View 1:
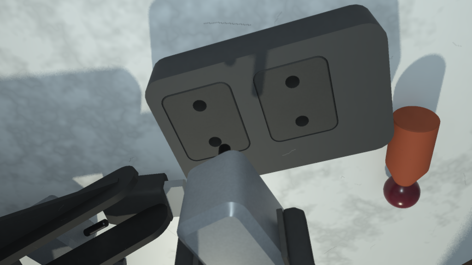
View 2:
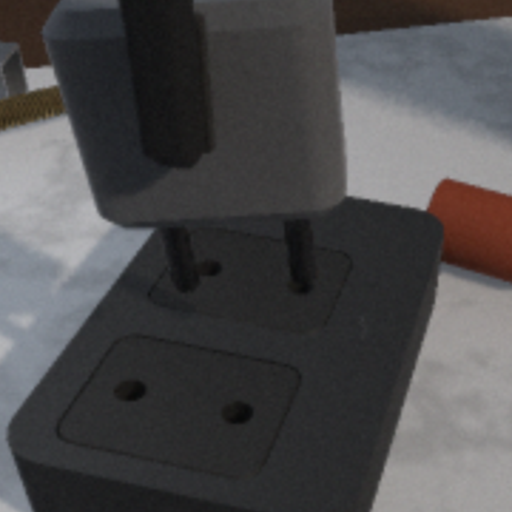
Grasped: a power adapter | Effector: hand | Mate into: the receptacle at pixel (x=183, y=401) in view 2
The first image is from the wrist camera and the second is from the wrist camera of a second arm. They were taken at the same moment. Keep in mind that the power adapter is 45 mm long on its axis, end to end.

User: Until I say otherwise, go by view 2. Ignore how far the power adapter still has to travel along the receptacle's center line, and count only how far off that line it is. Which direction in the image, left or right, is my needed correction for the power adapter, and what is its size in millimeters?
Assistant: Left, 12 mm
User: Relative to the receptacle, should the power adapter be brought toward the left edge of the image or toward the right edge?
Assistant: It should be brought toward the left edge.
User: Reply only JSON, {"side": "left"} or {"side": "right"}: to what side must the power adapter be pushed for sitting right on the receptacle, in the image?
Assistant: {"side": "left"}
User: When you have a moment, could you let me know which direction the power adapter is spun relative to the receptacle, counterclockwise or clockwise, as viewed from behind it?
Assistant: Counterclockwise
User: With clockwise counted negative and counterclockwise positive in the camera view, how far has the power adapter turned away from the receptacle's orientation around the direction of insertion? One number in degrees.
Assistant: +15°
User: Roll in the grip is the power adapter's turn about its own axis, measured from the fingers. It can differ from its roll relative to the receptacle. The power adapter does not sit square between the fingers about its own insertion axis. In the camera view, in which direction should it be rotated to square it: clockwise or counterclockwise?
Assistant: Clockwise
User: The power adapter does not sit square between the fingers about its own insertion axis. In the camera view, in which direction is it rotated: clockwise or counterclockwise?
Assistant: Counterclockwise
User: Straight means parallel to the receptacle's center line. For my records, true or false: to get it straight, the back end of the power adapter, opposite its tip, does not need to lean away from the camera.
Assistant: True
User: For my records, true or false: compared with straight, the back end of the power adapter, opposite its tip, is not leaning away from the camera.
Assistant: False
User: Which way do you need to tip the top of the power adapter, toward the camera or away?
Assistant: toward
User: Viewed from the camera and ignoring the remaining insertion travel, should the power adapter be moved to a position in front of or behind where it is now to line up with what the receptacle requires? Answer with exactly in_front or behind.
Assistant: in_front
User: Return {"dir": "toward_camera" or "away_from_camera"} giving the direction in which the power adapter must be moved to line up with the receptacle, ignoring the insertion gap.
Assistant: {"dir": "toward_camera"}
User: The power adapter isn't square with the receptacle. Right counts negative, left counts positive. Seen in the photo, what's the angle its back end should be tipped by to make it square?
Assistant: -6°
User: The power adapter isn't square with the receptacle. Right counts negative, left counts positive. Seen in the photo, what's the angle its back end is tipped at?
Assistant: 6°
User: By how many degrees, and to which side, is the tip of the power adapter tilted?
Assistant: 6° to the right
